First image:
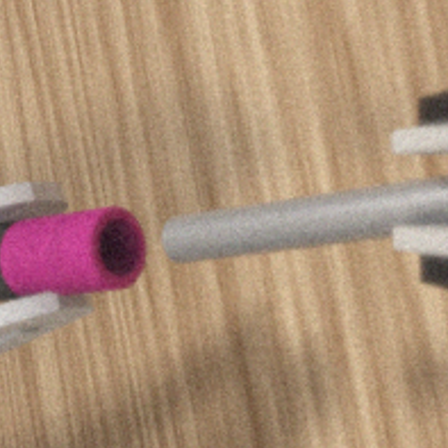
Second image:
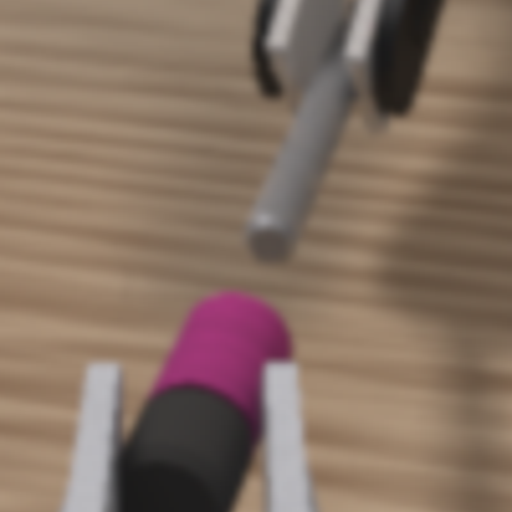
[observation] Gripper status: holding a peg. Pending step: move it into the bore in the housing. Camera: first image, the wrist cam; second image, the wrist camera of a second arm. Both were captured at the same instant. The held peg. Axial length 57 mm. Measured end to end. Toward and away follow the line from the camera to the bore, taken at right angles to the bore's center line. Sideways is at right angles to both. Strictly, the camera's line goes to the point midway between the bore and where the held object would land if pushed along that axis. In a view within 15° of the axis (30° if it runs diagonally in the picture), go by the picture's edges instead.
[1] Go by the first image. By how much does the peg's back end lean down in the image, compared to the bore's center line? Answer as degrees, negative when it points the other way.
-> -1

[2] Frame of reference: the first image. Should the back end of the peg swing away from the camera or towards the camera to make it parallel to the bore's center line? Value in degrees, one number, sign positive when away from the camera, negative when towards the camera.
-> 0

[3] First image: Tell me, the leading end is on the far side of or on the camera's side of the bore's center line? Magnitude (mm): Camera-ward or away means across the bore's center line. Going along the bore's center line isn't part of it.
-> 3 mm to the camera's side

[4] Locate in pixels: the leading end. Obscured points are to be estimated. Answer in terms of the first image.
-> (173, 240)

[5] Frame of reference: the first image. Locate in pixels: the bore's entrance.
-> (119, 247)

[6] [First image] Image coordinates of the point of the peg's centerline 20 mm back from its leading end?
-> (331, 218)

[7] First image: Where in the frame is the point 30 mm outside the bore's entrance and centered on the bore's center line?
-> (342, 219)

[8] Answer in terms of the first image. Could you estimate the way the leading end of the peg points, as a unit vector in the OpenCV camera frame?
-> [-0.82, 0.15, 0.55]

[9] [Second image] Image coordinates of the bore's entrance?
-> (238, 340)

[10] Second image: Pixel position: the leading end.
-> (267, 244)

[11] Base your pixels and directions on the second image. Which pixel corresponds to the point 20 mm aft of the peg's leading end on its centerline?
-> (308, 149)

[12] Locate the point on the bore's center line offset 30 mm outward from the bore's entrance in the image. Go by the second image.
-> (306, 185)

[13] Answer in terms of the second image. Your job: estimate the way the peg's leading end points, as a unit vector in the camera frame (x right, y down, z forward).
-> [-0.22, 0.35, -0.91]

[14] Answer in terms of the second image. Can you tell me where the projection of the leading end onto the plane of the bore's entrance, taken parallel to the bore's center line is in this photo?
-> (240, 305)

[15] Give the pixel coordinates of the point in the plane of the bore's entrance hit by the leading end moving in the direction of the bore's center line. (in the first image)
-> (98, 250)

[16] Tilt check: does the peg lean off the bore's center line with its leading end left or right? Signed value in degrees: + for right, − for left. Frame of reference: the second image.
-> 1
